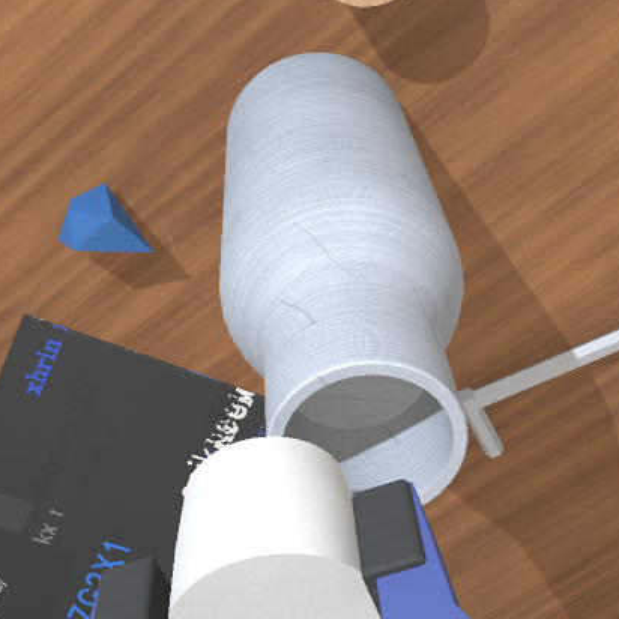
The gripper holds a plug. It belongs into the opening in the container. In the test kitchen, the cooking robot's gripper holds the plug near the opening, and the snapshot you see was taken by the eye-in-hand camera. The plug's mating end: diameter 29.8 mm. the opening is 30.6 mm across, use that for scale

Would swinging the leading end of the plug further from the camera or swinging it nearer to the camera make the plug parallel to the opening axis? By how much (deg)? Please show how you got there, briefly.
If it were straight, the plug would be seen about 43° from end-on
It's seen about 50° from end-on
Its tail end leans 50 - 43 = 7° further from the camera, so its leading end points nearer to the camera
Final answer: Further, 7°
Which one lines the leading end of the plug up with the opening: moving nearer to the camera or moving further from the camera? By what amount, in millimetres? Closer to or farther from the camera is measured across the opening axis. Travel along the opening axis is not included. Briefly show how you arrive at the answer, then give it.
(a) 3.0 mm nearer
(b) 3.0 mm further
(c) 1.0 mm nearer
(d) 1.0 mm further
Leading end at [266, 494], opening at [367, 446]
Gap along the axis ≈ 12.9 mm
Pushed straight in, it lands at [265, 442]
Its miss has a component of 13.5 px nearer to the camera
Scale that way ≈ 4.51 px/mm
Offset = 13.5 / 4.51 = 3.0 mm
Final answer: b
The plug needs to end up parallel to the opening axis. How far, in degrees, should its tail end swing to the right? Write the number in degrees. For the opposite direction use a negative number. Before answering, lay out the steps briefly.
Leading end at [266, 494]
20 mm back along its center line: [275, 604]
If it were straight, that would be at [269, 592]
The difference has a component of 5.0 px to the right
At about 6.85 px/mm, that's 5.0 / 6.85 = 0.7 mm
Its tail end leans asin(0.7 / 20) = 2° that way, so its leading end points to the left
Final answer: -2
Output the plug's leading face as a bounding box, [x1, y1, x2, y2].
[185, 436, 346, 547]
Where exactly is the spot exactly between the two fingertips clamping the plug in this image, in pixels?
[269, 561]
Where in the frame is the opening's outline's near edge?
[362, 375]
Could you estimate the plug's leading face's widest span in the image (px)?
162 px
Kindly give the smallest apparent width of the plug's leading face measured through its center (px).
109 px
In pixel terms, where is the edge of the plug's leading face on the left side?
[186, 504]
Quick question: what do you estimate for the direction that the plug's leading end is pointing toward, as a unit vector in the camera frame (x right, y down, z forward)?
[-0.08, -0.52, 0.85]
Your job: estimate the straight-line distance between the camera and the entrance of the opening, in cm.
18.0 cm
